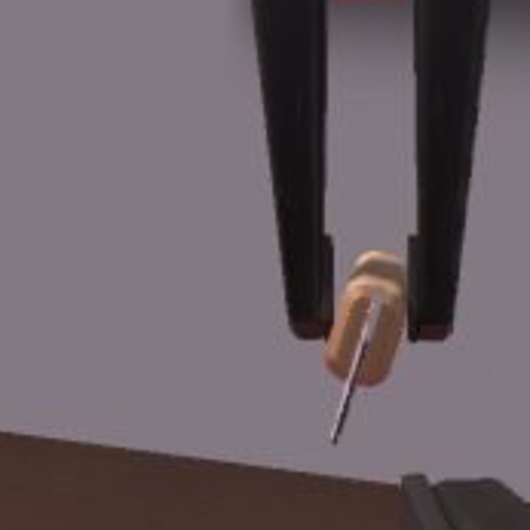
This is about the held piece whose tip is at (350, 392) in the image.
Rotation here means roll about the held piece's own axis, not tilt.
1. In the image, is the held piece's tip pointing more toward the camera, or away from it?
toward
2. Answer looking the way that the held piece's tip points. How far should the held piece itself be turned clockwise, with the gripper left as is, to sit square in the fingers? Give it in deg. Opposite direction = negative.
18
